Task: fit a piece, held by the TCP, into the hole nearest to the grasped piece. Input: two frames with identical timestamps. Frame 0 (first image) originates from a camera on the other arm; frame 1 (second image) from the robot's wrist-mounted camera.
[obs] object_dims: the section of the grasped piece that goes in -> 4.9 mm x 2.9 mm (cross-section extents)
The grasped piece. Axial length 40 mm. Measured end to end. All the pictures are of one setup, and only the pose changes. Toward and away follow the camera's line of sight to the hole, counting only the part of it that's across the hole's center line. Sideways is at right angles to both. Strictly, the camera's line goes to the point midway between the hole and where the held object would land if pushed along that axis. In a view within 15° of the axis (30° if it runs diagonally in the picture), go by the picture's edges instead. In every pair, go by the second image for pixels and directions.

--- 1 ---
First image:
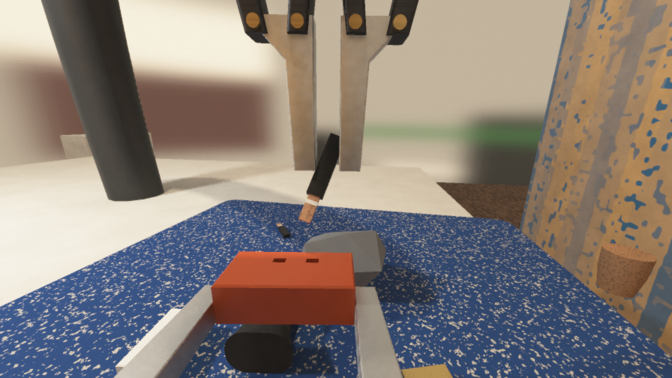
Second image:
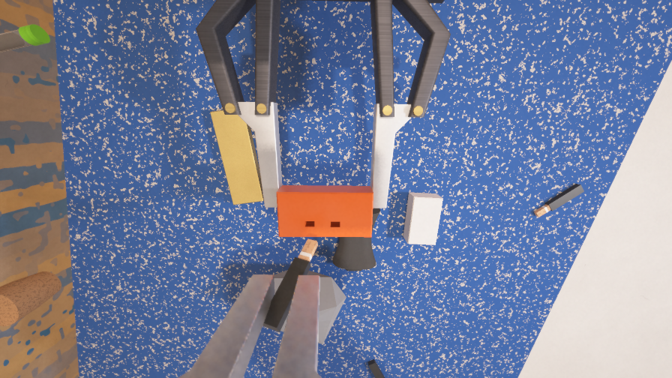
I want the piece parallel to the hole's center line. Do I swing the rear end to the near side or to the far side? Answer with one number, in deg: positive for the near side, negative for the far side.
33

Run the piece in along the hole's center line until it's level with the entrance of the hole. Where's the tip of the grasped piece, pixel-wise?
(315, 228)

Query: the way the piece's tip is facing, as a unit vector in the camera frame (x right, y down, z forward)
[0.32, -0.66, 0.68]

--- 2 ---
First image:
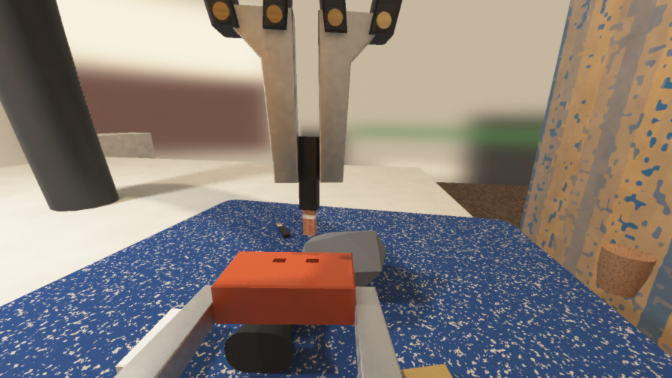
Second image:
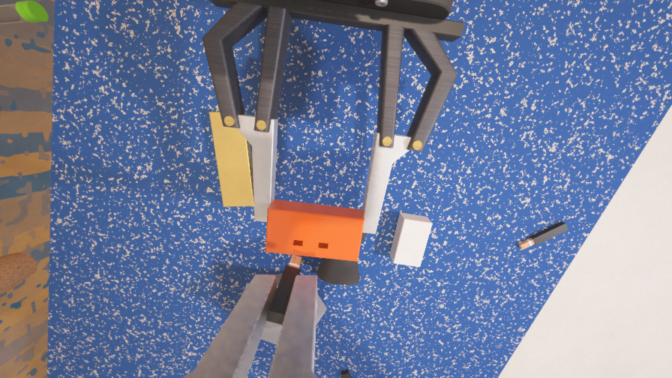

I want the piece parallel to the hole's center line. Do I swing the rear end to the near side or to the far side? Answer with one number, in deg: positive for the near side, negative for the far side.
0

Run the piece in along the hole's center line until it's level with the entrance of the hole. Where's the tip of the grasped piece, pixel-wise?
(299, 247)

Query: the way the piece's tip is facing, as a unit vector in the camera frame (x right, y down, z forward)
[-0.01, -0.28, 0.96]

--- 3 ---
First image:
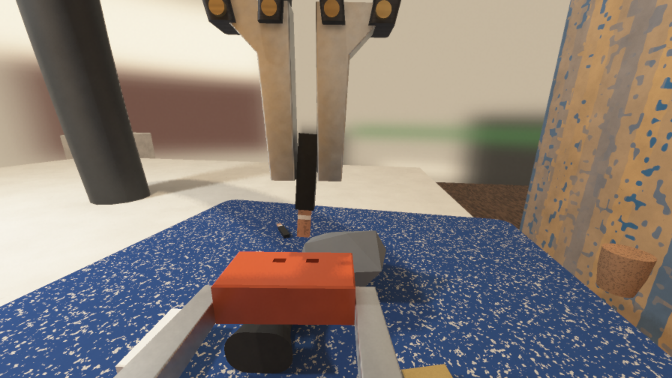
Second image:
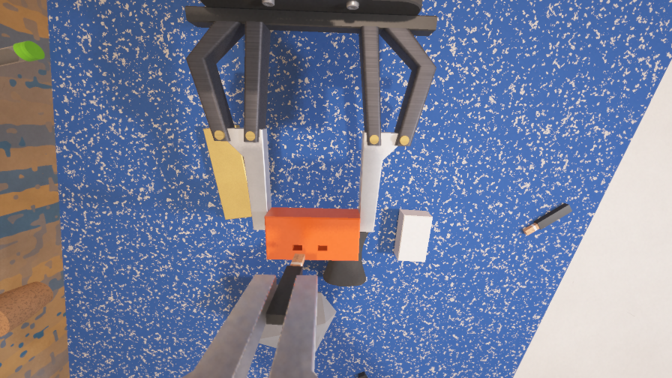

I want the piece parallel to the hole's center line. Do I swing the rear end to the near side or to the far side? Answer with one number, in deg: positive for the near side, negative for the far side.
5

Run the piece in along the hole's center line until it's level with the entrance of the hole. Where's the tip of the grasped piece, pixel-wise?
(303, 245)

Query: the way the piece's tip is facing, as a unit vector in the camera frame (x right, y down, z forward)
[0.05, -0.32, 0.94]

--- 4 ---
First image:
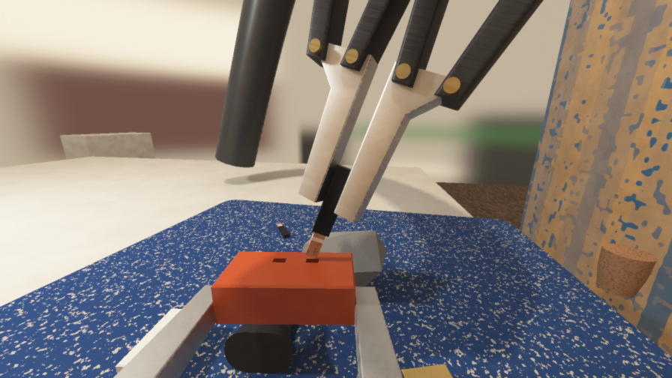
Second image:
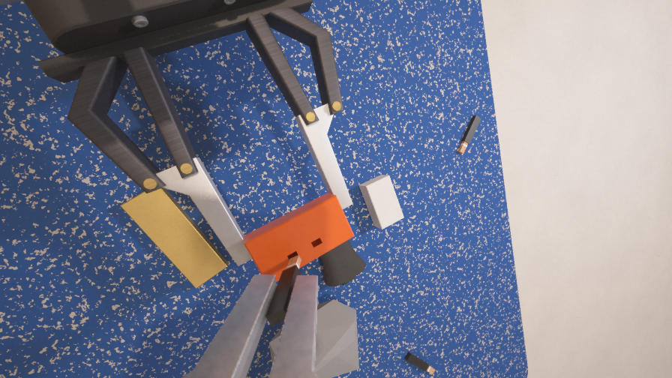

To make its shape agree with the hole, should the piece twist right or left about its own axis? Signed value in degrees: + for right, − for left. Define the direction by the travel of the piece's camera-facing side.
2

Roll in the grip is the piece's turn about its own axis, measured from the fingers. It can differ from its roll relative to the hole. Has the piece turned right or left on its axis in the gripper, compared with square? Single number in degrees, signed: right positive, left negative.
-27

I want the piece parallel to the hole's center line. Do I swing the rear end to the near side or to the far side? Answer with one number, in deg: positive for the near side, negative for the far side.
2

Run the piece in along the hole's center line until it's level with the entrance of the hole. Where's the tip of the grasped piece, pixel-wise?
(295, 257)

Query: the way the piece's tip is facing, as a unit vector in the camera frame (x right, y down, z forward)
[-0.02, -0.26, 0.97]
